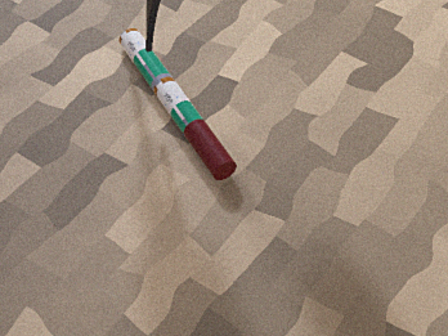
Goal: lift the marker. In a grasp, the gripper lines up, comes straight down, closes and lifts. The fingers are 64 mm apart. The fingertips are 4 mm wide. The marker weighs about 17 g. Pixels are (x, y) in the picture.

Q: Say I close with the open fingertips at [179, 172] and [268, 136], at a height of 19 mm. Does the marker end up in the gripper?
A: No
